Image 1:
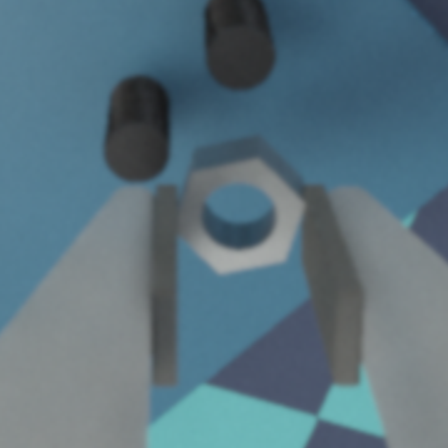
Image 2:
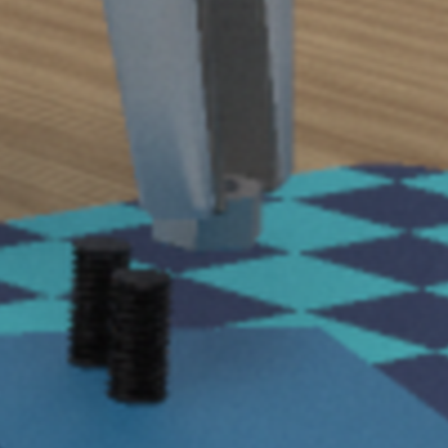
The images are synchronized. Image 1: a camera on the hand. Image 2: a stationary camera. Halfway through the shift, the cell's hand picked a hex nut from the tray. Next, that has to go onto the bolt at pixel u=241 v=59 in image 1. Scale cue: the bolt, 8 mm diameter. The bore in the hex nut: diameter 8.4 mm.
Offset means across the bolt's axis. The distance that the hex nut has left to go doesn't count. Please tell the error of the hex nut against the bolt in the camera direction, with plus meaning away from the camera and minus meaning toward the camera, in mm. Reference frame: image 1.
+15 mm
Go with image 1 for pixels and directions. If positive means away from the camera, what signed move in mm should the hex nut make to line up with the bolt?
-15 mm
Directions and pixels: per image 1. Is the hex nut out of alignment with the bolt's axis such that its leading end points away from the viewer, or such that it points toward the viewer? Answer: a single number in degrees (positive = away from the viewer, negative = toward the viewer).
0.6
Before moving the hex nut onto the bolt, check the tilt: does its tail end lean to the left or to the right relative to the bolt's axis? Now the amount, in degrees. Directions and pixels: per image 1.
Left, 3.4 degrees
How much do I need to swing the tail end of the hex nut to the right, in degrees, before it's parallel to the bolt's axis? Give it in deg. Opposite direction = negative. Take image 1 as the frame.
3.4
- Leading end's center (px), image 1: (239, 190)
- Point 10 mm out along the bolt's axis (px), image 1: (245, 93)
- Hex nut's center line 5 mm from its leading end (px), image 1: (239, 209)
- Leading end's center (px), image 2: (206, 237)
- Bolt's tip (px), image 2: (102, 243)
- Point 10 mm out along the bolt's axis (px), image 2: (105, 167)
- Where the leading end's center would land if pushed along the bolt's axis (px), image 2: (205, 261)
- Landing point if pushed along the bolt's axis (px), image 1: (238, 178)
